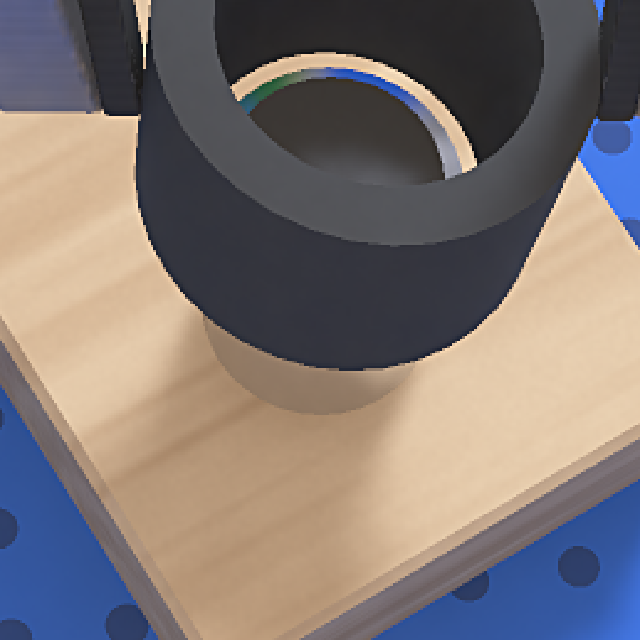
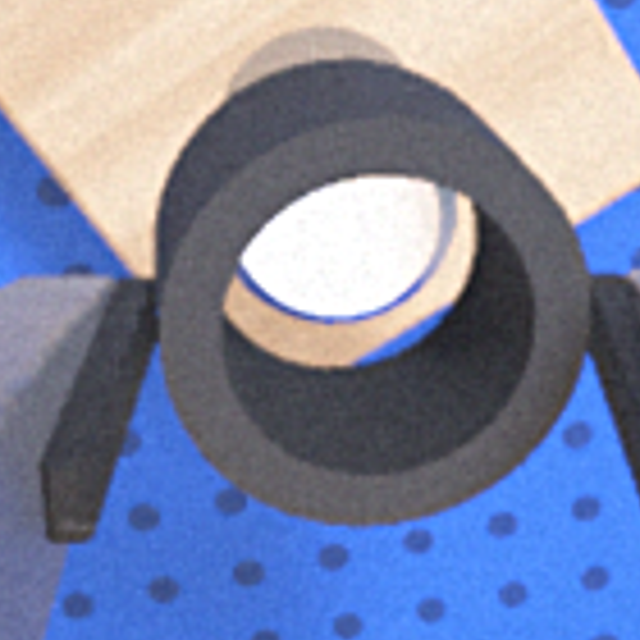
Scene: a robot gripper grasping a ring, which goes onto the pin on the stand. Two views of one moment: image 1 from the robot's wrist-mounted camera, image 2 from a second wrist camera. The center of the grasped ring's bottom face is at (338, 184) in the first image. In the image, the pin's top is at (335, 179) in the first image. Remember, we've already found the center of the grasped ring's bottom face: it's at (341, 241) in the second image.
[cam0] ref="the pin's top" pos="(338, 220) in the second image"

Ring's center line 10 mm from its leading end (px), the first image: (359, 108)
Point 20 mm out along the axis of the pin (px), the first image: (355, 34)
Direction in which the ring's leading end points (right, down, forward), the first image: [-0.17, 0.24, 0.96]
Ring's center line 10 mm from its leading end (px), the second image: (361, 286)
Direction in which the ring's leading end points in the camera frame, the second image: [-0.18, -0.33, 0.93]
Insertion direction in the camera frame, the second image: [-0.10, -0.40, 0.91]
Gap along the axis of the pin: 2 mm
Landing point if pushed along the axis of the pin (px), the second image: (340, 234)
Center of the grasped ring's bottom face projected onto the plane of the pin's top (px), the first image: (336, 194)
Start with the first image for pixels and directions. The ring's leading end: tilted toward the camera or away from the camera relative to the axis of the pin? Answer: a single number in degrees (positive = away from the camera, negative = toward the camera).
-4
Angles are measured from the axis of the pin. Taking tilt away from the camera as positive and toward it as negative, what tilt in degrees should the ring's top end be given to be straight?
-4°
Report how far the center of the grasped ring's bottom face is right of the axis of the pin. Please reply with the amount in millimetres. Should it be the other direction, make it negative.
0
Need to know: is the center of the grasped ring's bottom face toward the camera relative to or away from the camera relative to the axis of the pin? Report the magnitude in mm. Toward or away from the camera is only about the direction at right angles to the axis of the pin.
1 mm toward
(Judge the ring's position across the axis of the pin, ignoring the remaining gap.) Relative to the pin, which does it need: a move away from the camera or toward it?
away
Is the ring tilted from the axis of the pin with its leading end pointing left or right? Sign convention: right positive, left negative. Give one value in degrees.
-4
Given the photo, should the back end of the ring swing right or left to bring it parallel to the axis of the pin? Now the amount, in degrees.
4 deg left
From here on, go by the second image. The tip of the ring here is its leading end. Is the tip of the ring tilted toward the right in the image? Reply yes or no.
no
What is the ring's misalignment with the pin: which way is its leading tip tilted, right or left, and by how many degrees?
Left, 5 degrees
